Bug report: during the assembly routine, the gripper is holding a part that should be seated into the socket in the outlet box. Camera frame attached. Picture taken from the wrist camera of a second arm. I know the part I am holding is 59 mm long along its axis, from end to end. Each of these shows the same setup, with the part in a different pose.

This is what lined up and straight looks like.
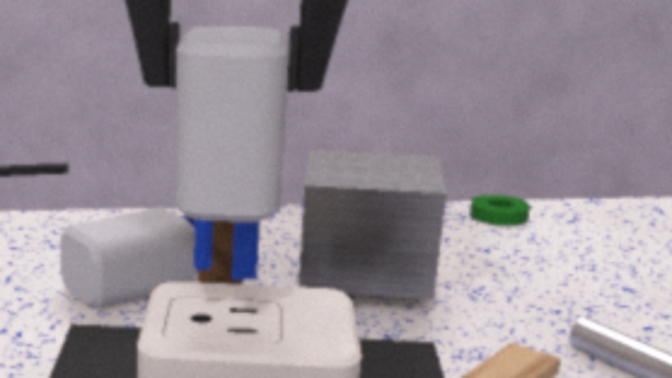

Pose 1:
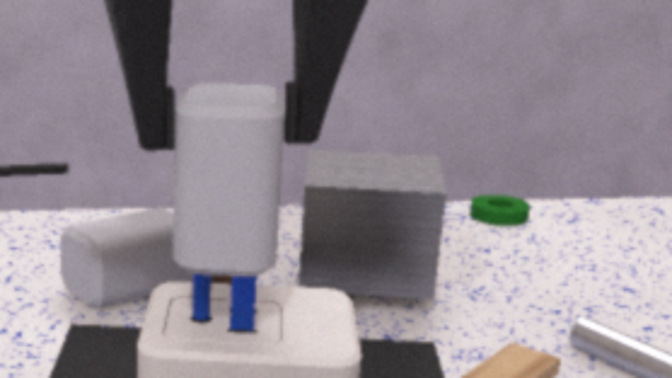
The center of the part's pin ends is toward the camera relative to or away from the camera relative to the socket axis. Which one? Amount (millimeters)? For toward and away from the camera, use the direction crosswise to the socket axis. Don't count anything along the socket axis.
0 mm

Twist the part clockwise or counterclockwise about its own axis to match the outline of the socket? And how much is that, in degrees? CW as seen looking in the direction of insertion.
0.0°

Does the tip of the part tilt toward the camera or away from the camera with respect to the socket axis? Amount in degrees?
Away, 0.1°
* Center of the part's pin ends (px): (223, 318)
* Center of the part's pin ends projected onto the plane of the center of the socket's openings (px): (223, 319)

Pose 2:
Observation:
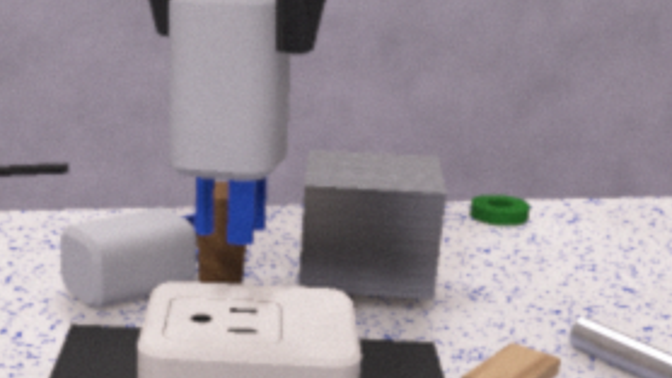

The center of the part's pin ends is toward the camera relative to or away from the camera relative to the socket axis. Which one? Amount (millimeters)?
Toward, 5 mm

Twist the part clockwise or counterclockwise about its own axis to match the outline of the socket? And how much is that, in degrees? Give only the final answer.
Counterclockwise, 12.3°

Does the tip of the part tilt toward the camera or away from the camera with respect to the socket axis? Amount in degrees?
Toward, 3.7°
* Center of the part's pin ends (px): (226, 235)
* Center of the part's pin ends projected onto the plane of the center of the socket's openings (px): (223, 326)

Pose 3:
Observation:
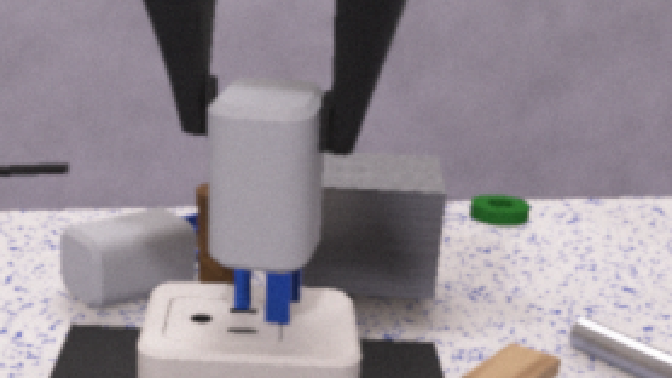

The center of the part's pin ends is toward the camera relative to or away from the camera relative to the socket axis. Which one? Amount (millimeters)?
Away, 5 mm

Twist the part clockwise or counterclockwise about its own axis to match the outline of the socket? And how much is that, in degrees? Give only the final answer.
Counterclockwise, 13.1°

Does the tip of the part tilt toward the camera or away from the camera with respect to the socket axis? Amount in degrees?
Away, 4.5°
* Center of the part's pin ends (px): (264, 309)
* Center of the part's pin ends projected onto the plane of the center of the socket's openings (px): (263, 312)

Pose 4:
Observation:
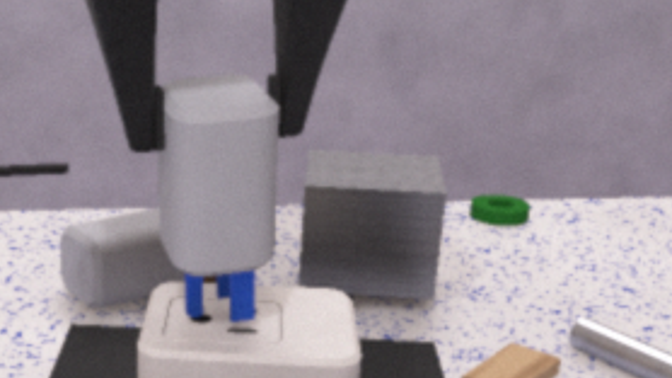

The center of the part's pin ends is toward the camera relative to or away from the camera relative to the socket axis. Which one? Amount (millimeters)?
Toward, 1 mm

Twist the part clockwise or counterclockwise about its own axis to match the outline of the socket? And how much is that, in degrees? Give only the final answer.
Clockwise, 18.0°

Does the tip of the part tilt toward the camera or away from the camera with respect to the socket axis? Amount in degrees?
Away, 6.0°
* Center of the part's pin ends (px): (216, 311)
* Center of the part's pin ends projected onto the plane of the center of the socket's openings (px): (216, 321)

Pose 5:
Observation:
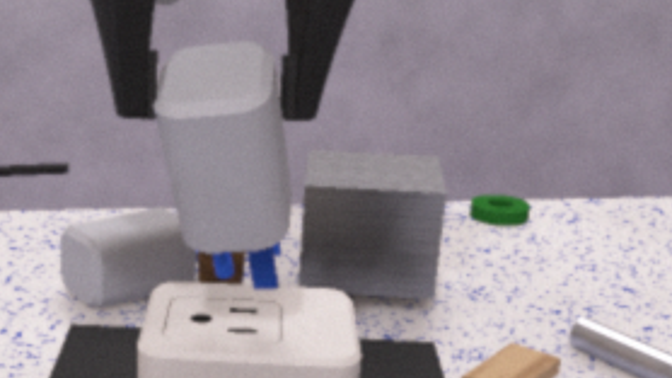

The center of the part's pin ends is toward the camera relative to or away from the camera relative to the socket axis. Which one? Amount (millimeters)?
Toward, 2 mm

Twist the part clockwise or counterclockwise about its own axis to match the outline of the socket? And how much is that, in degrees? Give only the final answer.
Counterclockwise, 3.6°

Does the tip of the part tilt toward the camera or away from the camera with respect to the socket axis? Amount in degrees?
Away, 19.6°
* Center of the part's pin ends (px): (247, 272)
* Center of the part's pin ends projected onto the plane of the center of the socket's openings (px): (245, 323)
